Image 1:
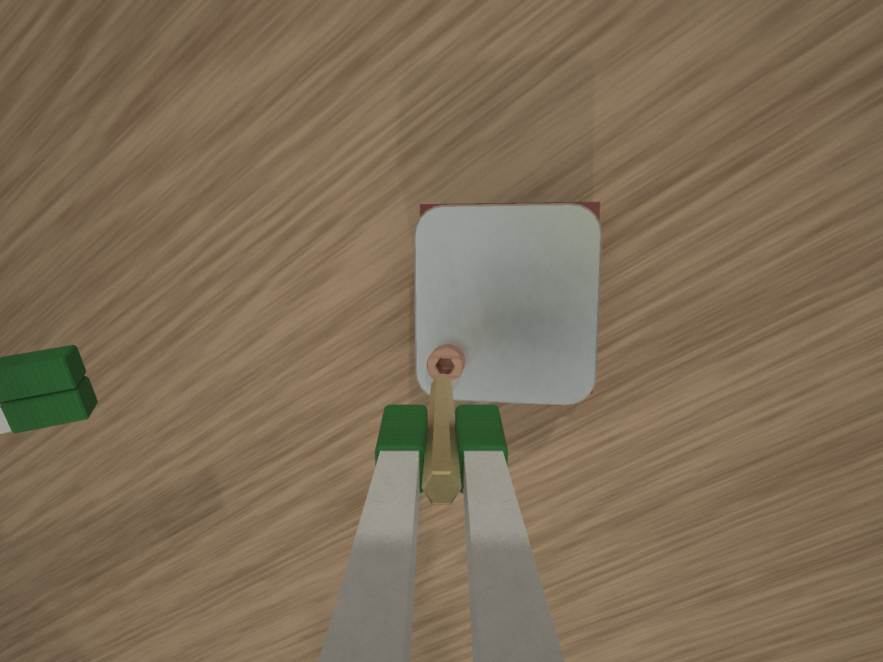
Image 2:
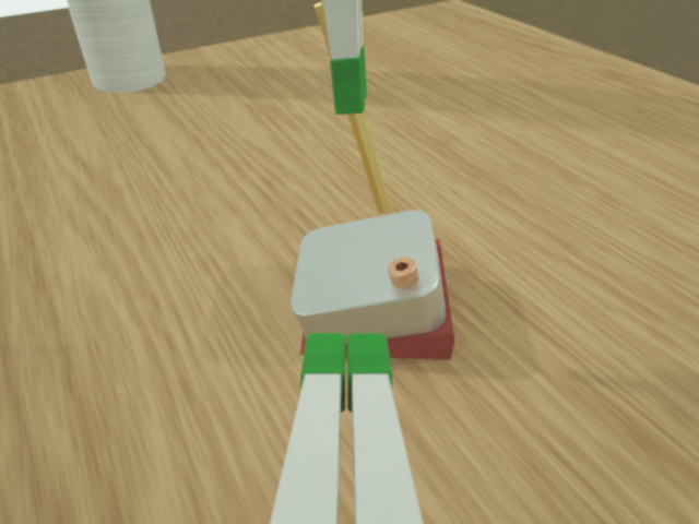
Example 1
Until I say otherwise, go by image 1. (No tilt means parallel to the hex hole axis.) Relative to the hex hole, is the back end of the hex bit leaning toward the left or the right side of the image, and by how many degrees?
Toward the right side, 8.1 degrees
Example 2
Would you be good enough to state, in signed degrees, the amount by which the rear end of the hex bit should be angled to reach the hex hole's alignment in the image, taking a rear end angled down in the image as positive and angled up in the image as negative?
+2.4°
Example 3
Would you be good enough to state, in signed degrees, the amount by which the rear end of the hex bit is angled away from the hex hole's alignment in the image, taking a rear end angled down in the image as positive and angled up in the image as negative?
-2.4°
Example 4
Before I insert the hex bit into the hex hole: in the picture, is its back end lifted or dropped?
Lifted
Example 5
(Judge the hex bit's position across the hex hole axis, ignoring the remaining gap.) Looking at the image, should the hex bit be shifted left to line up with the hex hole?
Yes
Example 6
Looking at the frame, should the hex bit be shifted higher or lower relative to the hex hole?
Lower
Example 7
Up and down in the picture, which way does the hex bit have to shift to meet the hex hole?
Down
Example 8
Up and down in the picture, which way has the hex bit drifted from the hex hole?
Up
